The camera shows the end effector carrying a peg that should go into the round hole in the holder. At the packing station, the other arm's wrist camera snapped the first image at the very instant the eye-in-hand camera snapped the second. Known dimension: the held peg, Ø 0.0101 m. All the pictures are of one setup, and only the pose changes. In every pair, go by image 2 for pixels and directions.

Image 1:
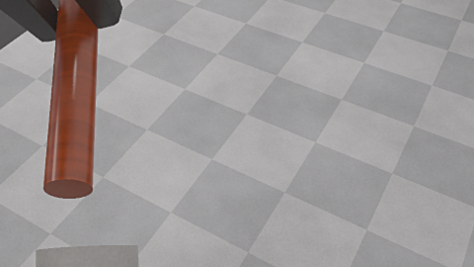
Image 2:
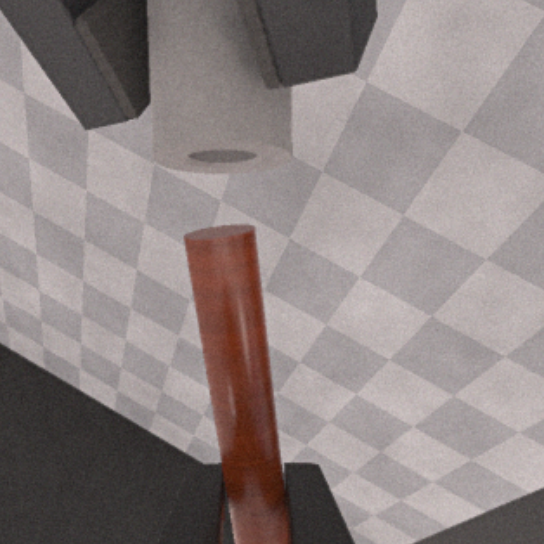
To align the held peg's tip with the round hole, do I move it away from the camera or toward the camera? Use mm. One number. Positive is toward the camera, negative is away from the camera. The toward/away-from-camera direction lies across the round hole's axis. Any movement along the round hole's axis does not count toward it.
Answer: -7
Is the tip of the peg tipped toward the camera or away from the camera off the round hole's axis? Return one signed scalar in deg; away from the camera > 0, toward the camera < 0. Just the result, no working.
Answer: -14
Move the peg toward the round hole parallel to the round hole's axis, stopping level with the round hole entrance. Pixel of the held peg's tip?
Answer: [217, 147]

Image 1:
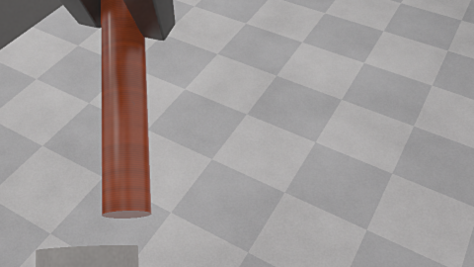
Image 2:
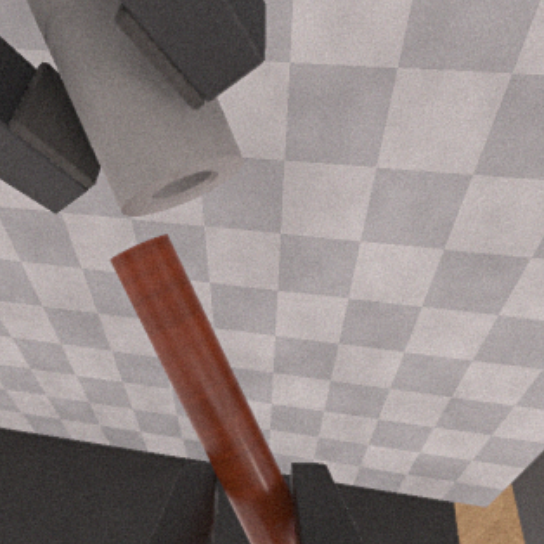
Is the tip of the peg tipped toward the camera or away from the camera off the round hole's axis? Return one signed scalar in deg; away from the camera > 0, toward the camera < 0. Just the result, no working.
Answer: -3
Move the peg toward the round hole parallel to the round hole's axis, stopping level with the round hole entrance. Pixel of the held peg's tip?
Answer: [124, 213]

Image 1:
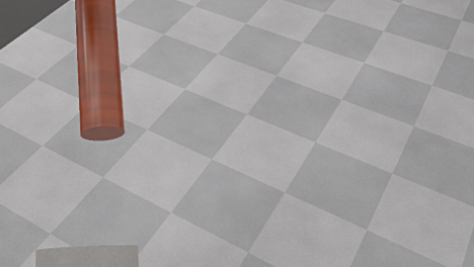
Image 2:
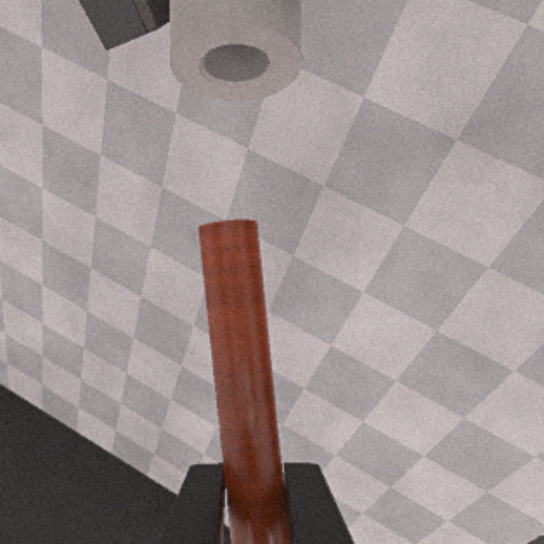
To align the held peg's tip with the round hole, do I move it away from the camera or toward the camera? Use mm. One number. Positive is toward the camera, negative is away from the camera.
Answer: 4
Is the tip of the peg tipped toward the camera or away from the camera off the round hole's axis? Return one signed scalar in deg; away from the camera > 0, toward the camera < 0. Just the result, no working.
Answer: -5
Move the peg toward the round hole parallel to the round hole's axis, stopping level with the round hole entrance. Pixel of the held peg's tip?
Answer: [226, 82]

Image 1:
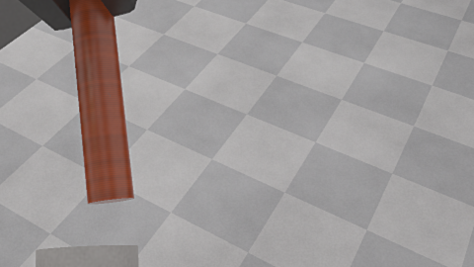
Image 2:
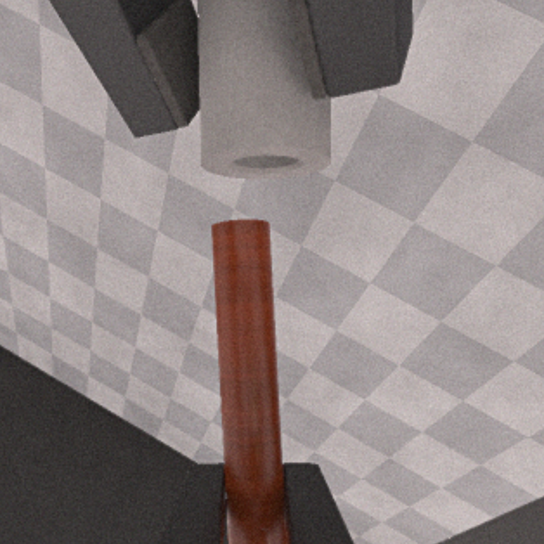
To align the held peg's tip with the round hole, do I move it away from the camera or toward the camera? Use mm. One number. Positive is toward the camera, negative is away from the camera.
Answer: 3
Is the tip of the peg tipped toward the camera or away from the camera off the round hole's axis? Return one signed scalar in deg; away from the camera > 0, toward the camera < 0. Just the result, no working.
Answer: 4
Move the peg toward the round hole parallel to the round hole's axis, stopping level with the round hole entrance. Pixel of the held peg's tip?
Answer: [239, 169]

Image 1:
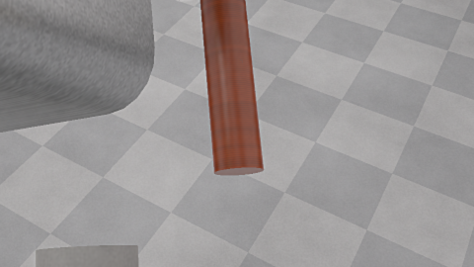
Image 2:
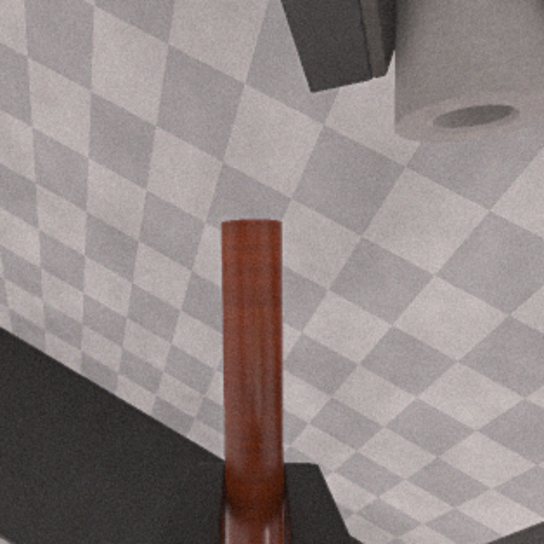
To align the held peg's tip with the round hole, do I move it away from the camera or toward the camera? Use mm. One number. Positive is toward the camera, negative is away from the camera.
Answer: 1
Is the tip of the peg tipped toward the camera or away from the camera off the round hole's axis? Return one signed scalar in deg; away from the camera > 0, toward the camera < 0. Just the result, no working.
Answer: 0
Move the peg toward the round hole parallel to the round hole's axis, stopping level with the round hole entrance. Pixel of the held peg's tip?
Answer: [250, 141]
